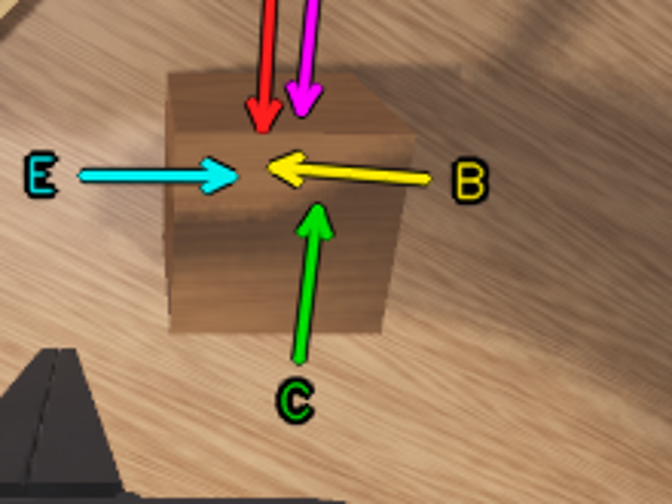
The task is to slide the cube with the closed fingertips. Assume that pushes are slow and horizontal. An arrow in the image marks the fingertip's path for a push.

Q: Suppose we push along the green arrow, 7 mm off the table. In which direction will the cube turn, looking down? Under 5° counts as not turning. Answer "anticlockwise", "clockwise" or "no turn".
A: anticlockwise
